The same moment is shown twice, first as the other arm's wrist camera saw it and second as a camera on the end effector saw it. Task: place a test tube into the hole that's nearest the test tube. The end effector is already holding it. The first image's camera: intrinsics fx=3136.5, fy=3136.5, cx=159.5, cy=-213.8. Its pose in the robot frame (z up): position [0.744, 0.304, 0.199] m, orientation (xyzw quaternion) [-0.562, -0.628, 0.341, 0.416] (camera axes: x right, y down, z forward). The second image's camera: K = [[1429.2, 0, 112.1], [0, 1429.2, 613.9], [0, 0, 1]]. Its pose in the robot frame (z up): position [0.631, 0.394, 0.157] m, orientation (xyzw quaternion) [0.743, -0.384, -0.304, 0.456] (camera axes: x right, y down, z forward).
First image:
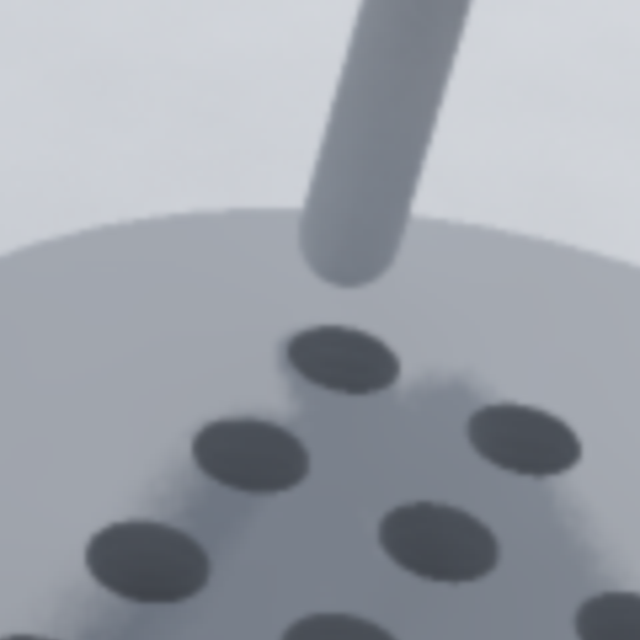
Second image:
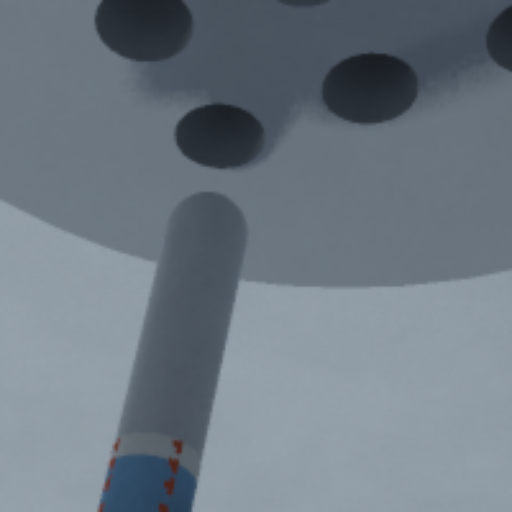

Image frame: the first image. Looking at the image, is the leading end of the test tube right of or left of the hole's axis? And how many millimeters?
left, 2 mm
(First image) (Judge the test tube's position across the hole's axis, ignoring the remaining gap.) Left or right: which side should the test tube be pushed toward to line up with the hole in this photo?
right
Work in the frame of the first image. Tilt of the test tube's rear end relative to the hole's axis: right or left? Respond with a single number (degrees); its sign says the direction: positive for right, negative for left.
4
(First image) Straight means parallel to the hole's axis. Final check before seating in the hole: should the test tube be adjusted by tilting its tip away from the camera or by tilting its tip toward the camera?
It should be adjusted by tilting its tip 4° away from the camera.
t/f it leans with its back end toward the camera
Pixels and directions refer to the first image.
false
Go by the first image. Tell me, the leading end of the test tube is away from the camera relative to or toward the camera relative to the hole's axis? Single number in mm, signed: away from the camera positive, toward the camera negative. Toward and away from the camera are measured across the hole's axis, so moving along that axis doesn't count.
2
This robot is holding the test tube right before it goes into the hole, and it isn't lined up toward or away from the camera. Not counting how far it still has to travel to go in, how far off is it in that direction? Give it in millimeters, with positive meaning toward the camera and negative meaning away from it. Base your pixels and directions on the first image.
-2 mm
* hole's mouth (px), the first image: [343, 359]
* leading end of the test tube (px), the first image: [336, 278]
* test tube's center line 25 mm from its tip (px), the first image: [415, 4]
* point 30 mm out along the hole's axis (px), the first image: [408, 36]
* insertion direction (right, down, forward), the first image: [-0.14, 0.90, 0.42]
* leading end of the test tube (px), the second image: [213, 202]
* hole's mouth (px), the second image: [219, 137]
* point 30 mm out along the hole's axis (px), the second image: [196, 389]
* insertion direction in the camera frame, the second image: [0.10, -0.91, 0.40]
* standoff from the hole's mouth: 6 mm
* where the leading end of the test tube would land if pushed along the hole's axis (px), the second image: [217, 156]
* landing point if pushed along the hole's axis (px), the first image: [324, 339]
